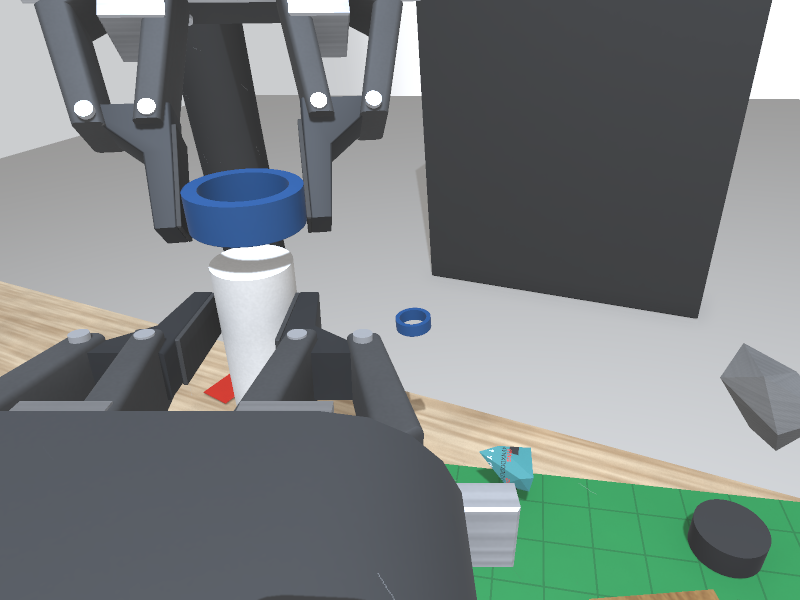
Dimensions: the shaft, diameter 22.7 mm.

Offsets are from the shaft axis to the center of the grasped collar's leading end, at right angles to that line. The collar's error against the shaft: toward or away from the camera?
Away
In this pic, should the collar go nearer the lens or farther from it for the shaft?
Nearer
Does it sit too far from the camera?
Yes.
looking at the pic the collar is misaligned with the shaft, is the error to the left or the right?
to the right
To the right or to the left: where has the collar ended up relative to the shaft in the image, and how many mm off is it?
To the right, 1 mm
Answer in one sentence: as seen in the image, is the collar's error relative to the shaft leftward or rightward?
Its error is rightward.
